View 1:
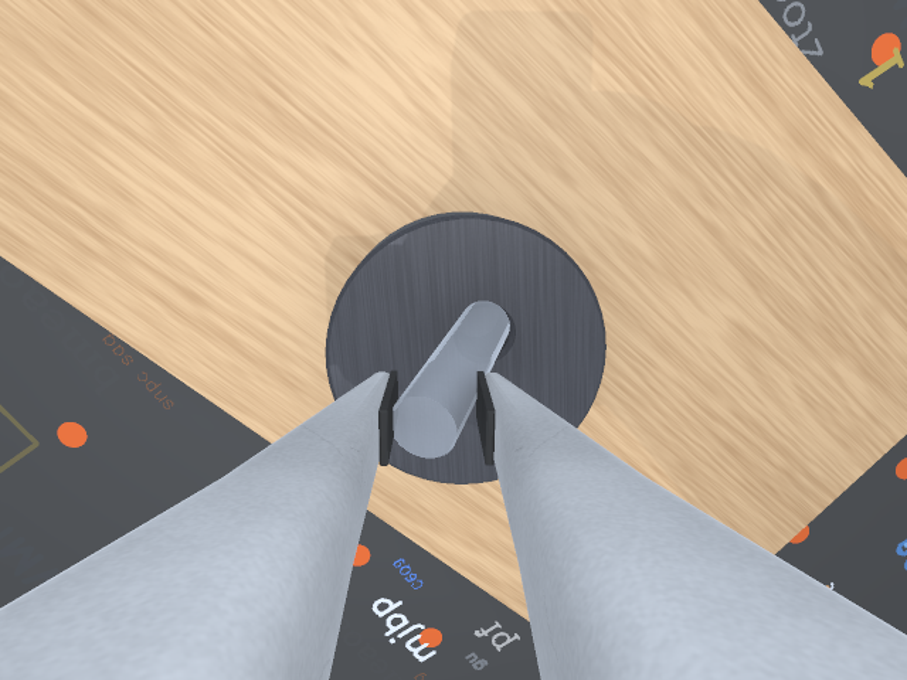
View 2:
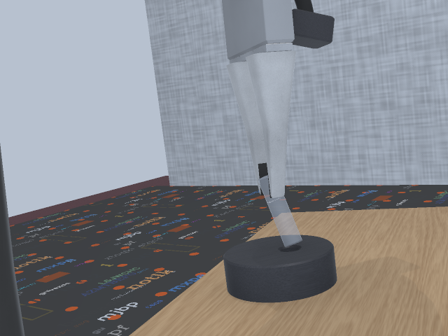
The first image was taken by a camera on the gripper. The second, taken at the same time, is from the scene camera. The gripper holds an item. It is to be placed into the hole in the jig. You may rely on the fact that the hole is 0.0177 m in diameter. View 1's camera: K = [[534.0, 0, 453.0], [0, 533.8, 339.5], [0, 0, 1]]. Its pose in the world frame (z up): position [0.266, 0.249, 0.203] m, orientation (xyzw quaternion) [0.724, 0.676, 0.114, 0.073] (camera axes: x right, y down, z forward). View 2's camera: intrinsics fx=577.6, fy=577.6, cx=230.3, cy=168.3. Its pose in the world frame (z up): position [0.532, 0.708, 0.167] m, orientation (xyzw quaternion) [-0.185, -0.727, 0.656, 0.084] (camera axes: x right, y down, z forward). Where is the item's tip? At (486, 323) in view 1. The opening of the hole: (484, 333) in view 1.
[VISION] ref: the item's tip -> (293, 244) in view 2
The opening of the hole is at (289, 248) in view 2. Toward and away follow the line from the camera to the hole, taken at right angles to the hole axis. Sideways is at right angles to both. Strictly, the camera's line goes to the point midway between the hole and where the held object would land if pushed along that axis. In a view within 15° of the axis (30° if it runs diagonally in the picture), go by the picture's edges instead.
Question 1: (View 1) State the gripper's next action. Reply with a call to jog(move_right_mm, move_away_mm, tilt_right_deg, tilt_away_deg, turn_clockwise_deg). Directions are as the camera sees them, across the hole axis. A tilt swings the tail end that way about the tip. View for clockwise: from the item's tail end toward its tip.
jog(-2.0, 3.9, 22, 1, 0)
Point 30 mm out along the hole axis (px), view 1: (497, 360)
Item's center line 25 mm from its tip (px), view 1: (466, 355)
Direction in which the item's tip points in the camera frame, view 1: [0.28, -0.40, 0.88]
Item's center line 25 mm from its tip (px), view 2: (282, 217)
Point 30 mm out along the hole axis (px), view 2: (285, 214)
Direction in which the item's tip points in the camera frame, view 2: [0.37, 0.92, -0.16]
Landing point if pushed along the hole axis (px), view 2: (294, 247)
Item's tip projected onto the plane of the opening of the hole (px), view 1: (484, 321)
